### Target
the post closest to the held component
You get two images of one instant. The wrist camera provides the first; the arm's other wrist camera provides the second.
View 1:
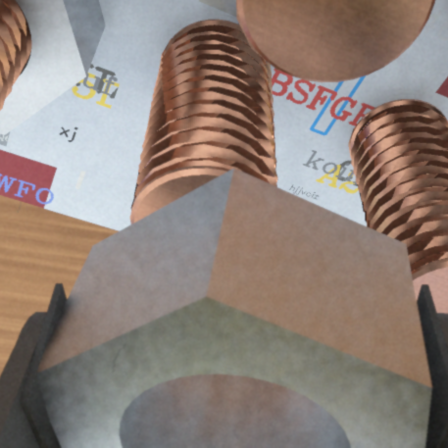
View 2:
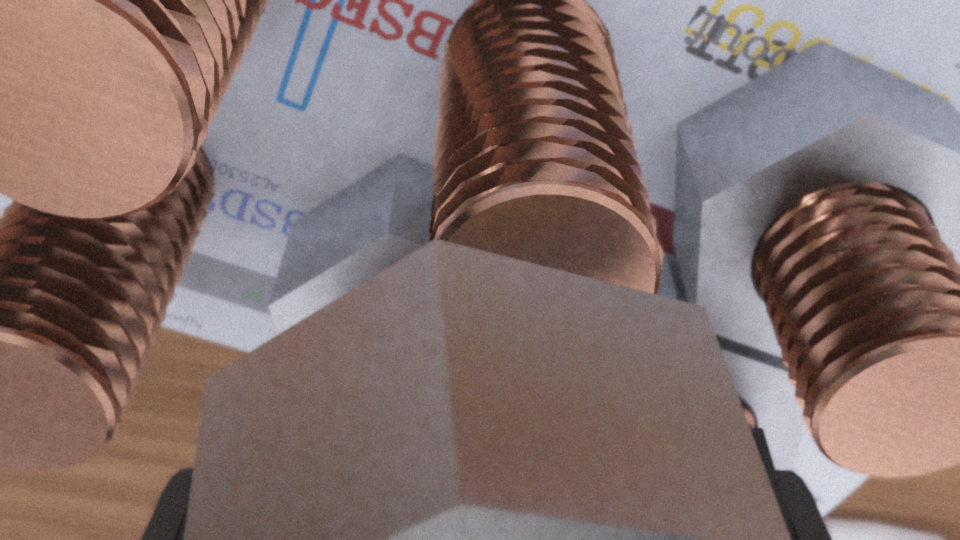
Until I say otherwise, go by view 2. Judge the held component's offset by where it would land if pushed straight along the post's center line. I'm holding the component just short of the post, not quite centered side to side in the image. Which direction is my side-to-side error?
Leftward.
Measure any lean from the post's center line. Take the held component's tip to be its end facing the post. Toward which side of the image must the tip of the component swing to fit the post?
Right
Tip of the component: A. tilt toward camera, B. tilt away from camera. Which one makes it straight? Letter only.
B
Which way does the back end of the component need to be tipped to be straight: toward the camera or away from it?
The back end needs to be tipped toward the camera.
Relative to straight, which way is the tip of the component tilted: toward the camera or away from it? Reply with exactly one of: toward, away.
toward
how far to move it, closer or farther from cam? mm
closer, 1.2 mm
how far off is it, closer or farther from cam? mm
farther, 1.2 mm
